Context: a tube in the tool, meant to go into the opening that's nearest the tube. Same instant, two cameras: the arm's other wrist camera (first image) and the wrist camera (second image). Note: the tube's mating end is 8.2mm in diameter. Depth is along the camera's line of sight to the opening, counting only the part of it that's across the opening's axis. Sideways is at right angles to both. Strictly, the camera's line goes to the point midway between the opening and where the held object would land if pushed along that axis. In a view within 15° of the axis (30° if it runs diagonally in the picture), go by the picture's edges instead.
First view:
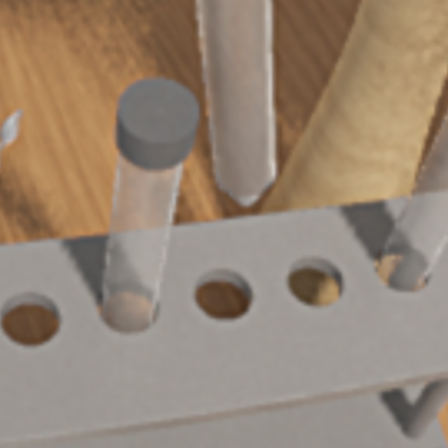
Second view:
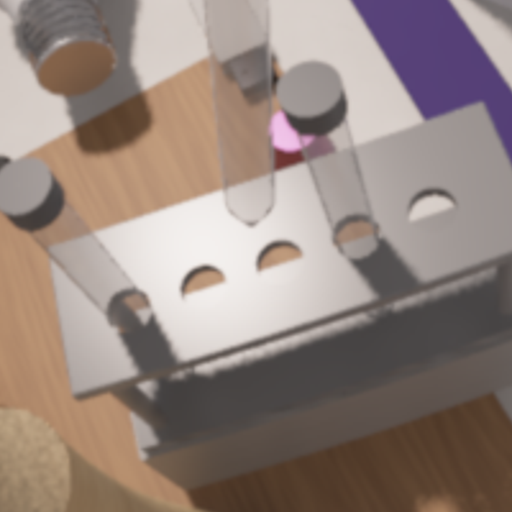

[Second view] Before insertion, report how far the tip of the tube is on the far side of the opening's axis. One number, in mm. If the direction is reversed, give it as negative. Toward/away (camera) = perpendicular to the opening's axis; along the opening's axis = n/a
-3
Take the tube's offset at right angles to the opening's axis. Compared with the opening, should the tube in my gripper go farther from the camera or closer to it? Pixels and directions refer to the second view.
It should go farther from the camera.
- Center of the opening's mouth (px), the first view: (223, 294)
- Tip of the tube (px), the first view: (246, 199)
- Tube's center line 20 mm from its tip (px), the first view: (241, 120)
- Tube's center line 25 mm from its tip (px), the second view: (245, 136)
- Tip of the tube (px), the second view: (251, 222)
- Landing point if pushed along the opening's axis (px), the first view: (224, 277)
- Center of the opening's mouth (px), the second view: (279, 261)
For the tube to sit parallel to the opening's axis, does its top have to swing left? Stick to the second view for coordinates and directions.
Yes
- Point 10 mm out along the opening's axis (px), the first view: (232, 262)
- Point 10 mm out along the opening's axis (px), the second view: (268, 238)
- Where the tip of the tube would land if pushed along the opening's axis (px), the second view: (278, 276)
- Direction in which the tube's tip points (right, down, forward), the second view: [0.00, 0.62, 0.79]
